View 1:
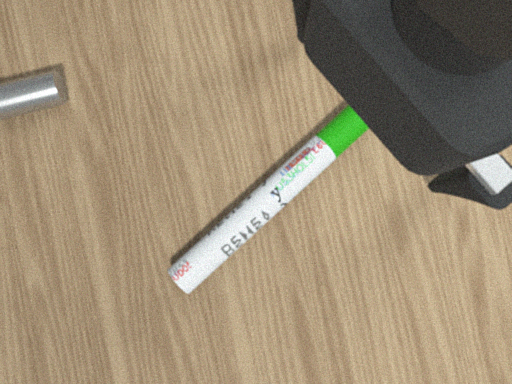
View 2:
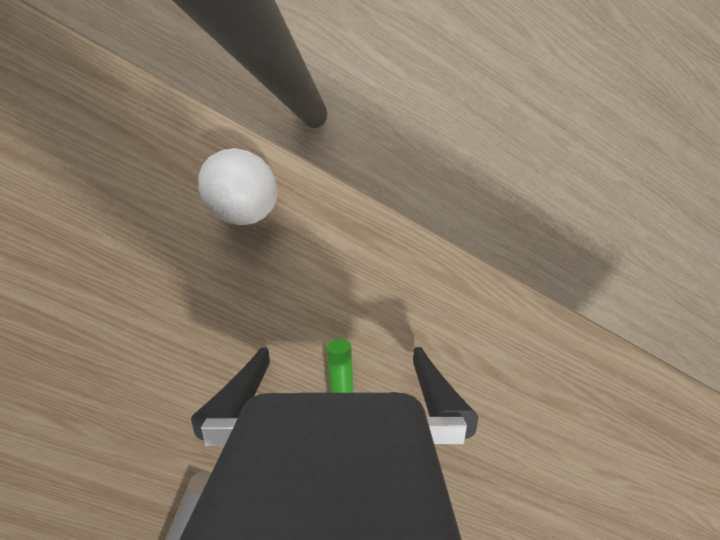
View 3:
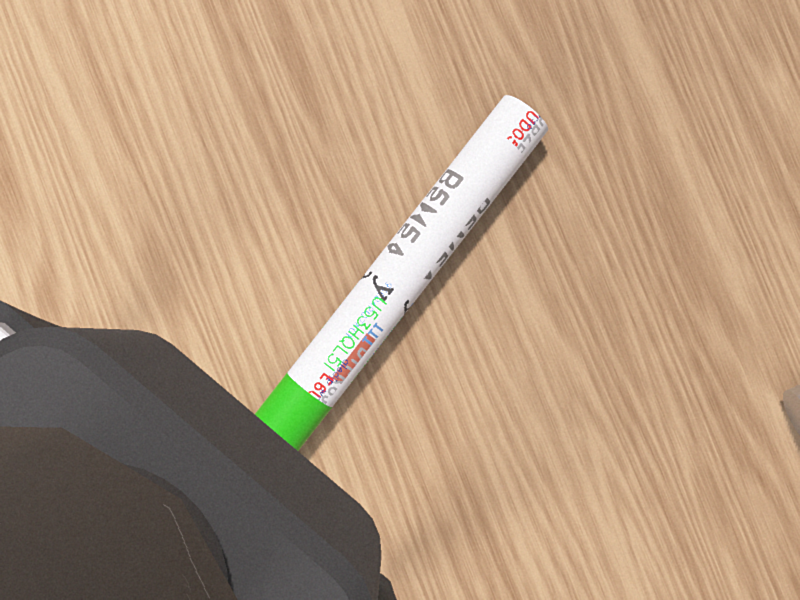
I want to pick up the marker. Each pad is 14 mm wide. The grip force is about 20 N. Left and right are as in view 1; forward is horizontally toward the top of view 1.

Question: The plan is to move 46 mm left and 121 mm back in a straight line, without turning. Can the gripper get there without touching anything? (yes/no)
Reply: no
